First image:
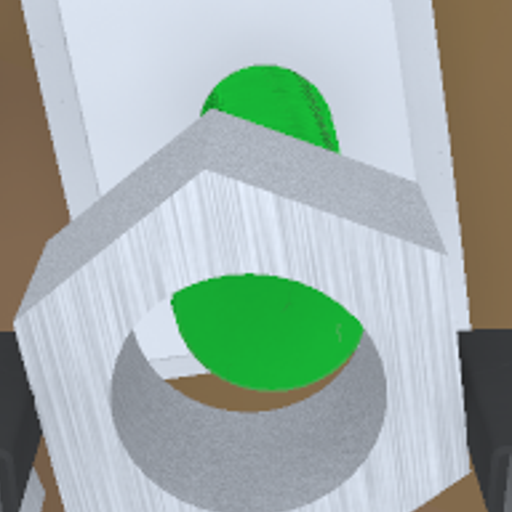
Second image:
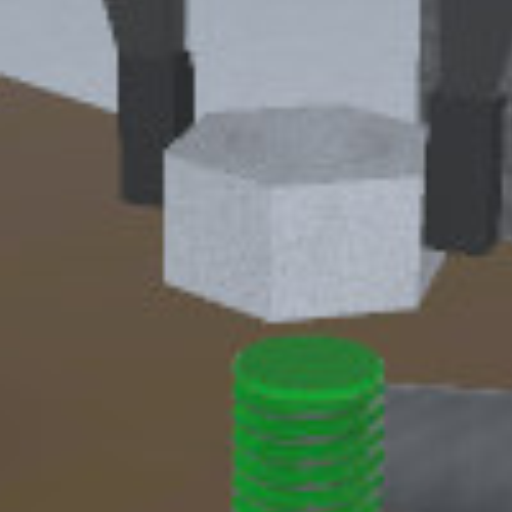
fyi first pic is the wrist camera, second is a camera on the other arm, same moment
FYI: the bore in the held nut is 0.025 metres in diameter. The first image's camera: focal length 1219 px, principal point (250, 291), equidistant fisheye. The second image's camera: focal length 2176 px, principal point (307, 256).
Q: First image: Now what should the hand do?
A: Shift the held nut 2.7 mm right and 5.4 mm to the far side. Then guide it straight on.
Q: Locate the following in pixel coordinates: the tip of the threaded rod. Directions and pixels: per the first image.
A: (272, 307)
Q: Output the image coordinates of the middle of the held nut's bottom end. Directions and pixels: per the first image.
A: (248, 308)
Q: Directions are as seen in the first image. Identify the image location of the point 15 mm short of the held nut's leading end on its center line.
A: (248, 374)
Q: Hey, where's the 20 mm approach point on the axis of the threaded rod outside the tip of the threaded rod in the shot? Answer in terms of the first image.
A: (276, 387)
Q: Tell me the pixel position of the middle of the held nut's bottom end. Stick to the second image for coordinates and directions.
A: (307, 271)
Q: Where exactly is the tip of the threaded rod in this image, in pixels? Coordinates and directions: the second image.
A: (308, 362)
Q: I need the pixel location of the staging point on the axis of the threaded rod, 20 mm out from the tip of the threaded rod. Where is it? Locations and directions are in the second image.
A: (310, 237)
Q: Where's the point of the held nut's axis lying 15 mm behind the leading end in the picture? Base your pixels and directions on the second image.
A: (308, 177)
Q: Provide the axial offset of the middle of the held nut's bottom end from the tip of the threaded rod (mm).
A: 12.4
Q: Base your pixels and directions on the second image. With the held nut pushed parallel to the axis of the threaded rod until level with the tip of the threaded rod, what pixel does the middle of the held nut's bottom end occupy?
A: (305, 346)
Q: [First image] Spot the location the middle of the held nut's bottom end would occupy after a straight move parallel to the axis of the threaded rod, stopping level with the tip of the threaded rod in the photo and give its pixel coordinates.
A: (248, 264)
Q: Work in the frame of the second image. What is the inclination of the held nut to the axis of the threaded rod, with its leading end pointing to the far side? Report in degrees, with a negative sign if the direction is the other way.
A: 0
